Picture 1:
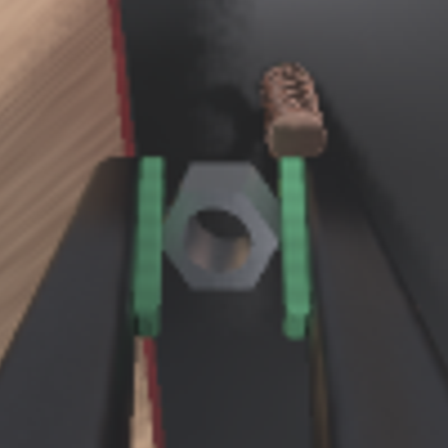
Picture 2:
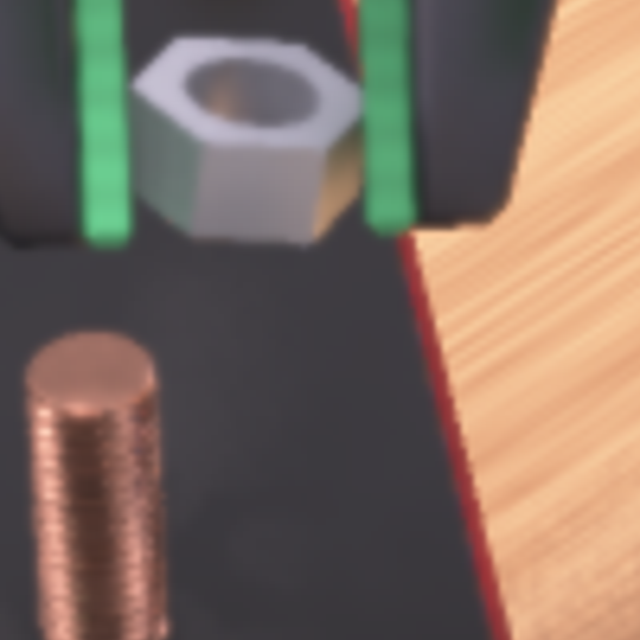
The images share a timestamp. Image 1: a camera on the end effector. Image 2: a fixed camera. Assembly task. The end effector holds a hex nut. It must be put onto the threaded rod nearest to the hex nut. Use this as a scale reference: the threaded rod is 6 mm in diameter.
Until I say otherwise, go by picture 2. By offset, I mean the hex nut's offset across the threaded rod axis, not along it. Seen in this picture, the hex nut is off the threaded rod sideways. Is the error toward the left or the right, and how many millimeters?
Toward the right, 7.0 mm
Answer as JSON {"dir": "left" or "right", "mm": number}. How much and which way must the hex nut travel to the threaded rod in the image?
{"dir": "left", "mm": 7.0}
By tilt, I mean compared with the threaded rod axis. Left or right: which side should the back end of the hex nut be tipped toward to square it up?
Left
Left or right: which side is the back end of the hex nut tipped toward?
Right
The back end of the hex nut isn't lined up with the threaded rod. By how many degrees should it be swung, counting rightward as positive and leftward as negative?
-10°
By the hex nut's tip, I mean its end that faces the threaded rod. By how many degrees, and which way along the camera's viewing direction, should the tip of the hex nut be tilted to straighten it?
8° away from the camera
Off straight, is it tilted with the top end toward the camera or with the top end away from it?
Top away
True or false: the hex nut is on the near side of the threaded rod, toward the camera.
False
